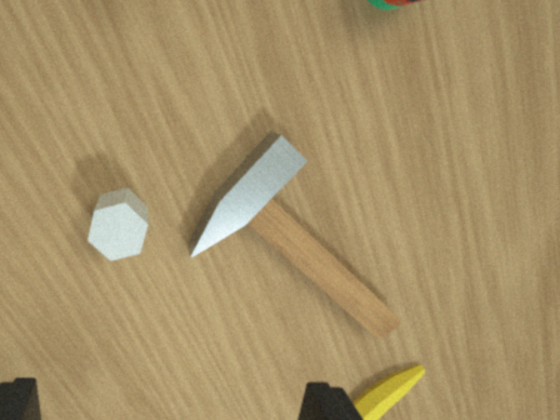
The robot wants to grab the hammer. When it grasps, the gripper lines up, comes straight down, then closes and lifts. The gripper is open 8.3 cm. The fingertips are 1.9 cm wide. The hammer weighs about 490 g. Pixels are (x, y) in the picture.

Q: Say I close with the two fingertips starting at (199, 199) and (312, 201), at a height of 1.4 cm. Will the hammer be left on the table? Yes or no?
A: No
